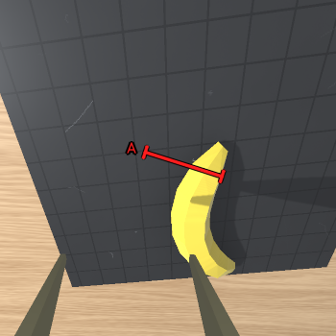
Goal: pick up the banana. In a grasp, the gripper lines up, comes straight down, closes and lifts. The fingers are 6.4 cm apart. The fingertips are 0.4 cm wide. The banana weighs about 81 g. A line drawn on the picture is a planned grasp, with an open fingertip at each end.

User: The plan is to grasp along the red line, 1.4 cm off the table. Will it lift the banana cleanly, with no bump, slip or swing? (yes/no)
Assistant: no
